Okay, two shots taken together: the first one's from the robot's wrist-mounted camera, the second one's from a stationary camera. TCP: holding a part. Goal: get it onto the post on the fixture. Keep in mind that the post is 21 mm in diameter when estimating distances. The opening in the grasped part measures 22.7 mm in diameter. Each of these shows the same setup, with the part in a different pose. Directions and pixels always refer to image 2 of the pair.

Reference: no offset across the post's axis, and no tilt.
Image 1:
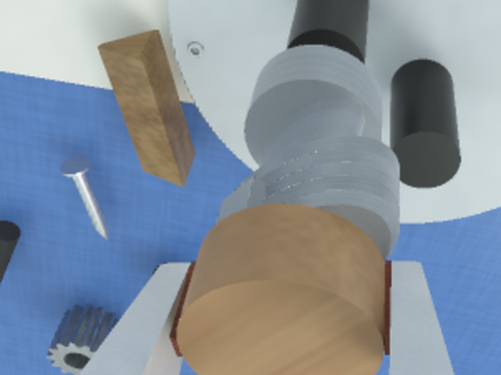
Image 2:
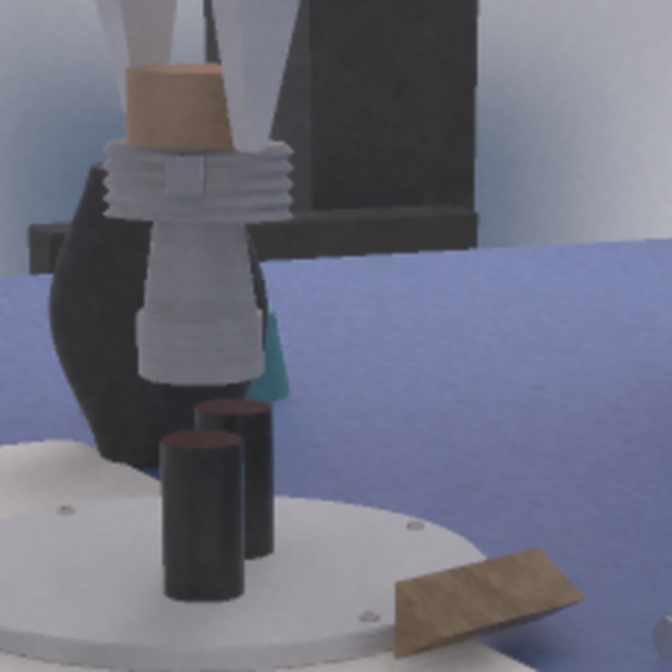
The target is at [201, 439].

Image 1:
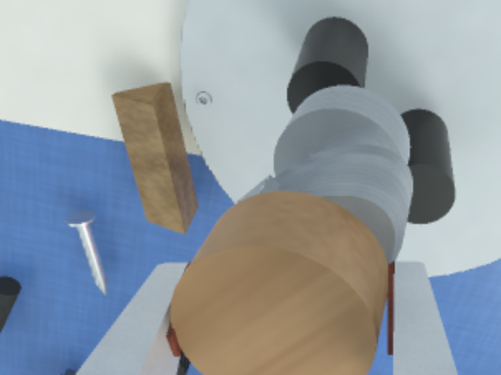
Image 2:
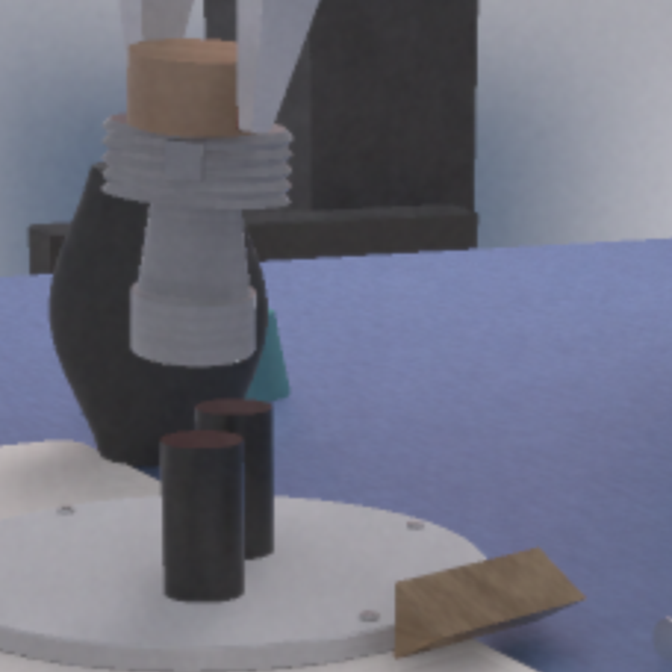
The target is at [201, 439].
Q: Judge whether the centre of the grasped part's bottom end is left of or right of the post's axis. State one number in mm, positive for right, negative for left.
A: -2
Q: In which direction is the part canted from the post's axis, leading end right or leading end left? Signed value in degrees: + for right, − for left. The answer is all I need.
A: -2.2
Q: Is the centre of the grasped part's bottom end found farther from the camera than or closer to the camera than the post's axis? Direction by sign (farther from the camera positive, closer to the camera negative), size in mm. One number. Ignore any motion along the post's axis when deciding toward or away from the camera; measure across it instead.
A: 8
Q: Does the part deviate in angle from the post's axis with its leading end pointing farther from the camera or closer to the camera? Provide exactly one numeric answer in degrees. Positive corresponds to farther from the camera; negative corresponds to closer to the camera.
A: 5.9
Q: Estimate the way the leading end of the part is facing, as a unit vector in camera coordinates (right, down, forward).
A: [-0.05, 0.91, 0.41]

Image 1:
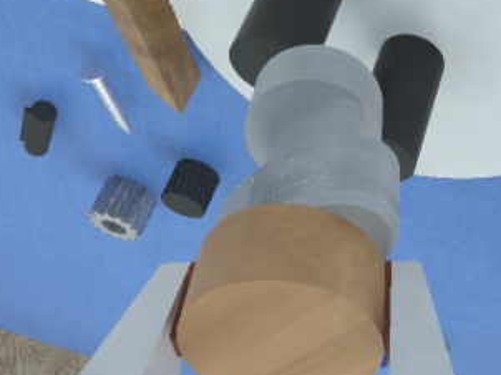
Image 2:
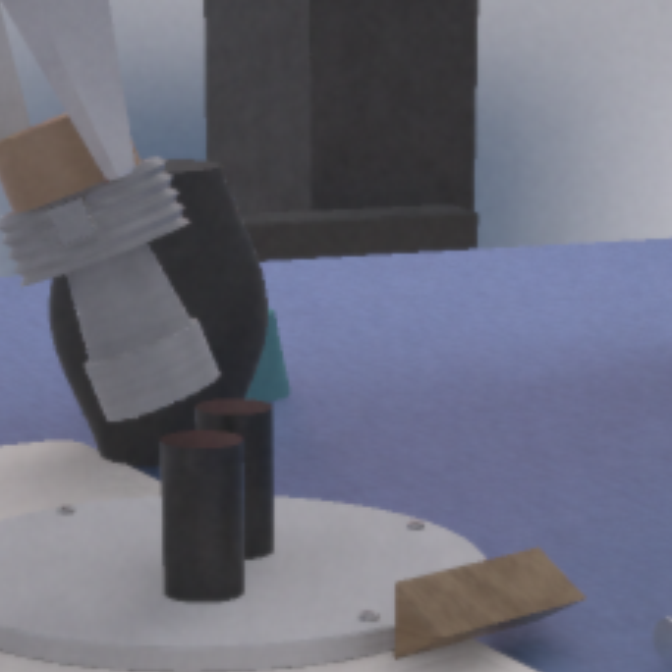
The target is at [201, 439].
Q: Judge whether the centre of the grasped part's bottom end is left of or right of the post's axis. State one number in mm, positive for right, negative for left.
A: -9
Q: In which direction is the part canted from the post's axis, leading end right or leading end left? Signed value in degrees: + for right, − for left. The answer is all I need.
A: 21.1
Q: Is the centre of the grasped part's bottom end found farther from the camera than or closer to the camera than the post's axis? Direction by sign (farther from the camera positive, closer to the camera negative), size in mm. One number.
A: 13
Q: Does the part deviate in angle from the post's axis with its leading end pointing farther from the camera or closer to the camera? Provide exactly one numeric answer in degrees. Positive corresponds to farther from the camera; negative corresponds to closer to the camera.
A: -2.2
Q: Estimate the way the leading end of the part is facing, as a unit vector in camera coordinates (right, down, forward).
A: [0.36, 0.89, 0.28]

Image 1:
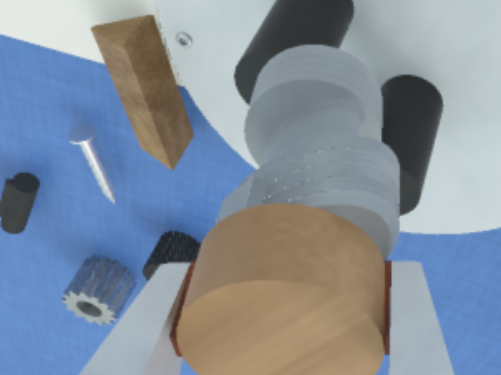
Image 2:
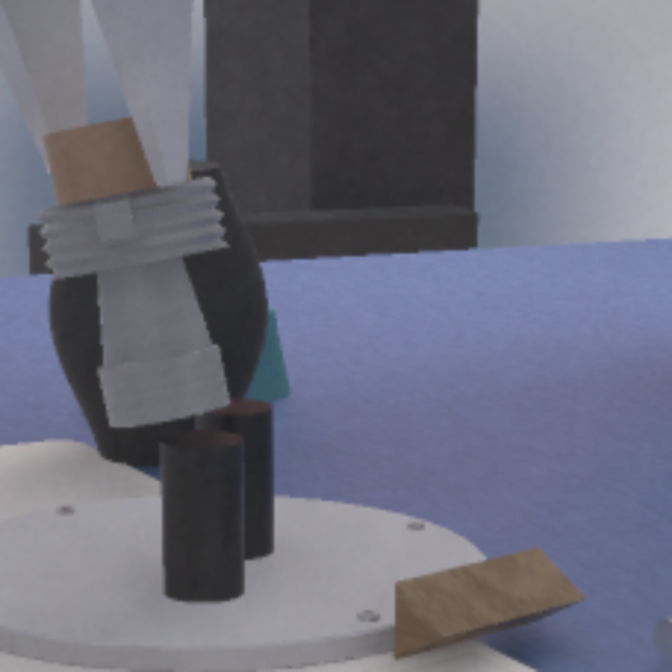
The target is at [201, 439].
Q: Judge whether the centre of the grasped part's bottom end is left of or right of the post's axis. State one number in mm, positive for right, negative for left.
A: -8
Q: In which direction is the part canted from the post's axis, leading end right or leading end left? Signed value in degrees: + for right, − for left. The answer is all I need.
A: 10.5
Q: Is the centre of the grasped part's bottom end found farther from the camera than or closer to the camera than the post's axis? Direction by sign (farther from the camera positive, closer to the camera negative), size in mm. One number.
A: 10
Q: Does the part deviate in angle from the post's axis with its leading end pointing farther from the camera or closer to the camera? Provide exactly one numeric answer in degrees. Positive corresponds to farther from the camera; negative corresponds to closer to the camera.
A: -6.6
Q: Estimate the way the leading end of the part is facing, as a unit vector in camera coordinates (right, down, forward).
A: [0.19, 0.96, 0.21]
